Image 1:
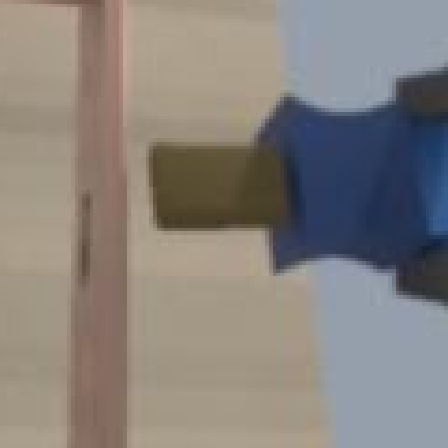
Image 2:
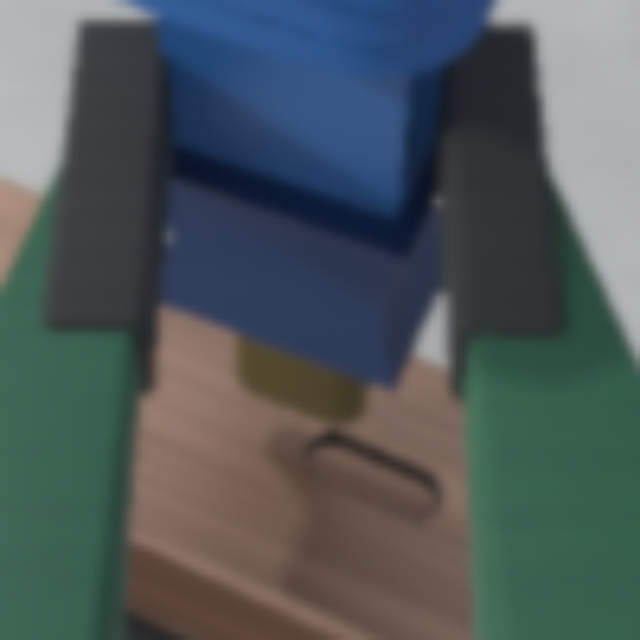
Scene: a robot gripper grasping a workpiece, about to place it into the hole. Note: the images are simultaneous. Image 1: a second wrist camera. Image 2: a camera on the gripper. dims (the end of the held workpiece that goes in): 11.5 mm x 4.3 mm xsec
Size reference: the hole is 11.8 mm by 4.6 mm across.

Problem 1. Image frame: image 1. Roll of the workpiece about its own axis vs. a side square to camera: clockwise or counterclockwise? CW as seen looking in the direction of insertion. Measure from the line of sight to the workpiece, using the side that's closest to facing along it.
Clockwise
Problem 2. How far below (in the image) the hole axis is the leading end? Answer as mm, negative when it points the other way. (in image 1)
-6.7
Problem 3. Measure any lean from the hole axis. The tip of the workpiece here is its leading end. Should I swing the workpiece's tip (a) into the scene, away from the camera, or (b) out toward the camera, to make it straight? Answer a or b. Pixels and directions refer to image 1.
a
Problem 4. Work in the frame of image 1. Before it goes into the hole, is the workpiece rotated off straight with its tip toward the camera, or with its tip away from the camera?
It's rotated with its tip toward the camera.
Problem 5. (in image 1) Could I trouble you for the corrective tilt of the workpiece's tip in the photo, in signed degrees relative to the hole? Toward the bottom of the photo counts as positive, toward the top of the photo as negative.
-4.1°
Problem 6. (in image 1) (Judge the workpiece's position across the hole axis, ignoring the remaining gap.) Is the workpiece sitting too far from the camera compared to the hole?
Yes
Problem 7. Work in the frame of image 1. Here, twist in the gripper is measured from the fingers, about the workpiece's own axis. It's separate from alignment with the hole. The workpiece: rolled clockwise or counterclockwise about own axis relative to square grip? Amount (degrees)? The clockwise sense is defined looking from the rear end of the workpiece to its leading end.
22.7° clockwise
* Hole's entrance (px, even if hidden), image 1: (108, 238)
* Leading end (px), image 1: (154, 186)
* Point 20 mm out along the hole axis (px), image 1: (270, 248)
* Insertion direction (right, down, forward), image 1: [-0.97, -0.07, -0.21]
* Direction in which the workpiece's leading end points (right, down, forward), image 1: [-0.96, 0.00, -0.27]
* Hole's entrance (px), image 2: (374, 474)
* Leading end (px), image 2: (301, 390)
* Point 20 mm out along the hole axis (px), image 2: (404, 357)
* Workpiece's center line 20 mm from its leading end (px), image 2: (302, 247)
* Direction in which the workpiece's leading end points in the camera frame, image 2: [0.02, 0.62, 0.79]
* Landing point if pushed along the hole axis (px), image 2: (295, 423)
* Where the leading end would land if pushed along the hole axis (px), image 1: (107, 183)
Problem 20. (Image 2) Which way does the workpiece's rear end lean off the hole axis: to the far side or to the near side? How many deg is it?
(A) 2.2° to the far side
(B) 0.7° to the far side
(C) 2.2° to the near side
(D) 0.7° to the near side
A
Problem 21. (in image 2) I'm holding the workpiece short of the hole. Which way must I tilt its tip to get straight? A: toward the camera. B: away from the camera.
B
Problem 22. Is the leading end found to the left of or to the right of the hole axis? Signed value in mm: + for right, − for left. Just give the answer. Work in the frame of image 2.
-7.3
